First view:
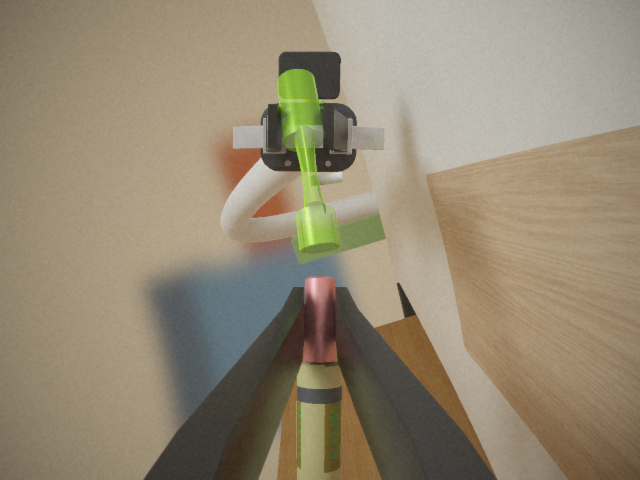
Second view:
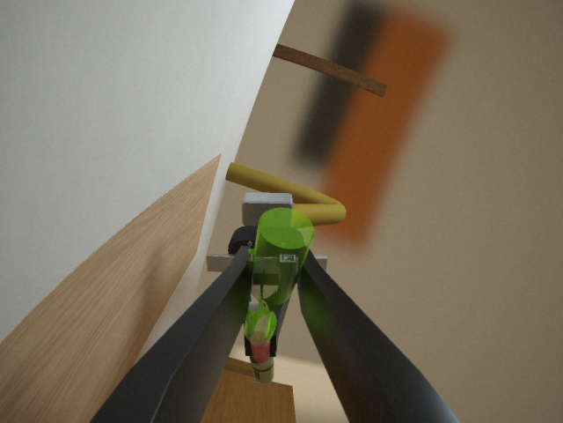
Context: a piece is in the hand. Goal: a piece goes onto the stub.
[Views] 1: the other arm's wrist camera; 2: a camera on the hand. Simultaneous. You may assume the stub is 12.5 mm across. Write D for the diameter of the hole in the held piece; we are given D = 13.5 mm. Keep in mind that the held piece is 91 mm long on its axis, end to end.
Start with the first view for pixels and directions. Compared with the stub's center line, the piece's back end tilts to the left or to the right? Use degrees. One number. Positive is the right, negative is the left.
-9
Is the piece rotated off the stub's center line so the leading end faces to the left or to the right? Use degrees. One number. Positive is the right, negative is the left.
+9
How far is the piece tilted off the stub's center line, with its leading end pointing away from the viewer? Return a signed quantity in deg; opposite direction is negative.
0
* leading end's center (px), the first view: (320, 248)
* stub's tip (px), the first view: (320, 278)
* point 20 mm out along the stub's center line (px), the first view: (320, 231)
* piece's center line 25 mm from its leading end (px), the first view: (312, 193)
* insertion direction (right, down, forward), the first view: [-0.01, 0.97, -0.26]
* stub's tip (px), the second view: (259, 338)
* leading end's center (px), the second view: (258, 331)
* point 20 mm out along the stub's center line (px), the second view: (257, 326)
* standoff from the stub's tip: 12.4 mm
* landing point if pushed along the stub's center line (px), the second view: (259, 338)
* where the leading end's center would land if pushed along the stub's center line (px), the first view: (320, 278)
